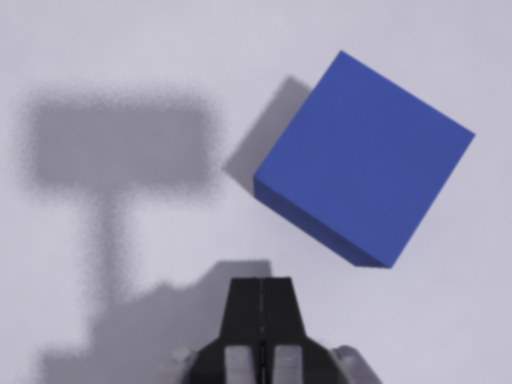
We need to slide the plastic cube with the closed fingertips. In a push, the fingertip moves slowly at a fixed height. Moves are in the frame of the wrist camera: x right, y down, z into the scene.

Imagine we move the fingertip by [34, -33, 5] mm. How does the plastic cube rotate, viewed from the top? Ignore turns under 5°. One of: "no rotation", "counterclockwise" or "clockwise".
counterclockwise
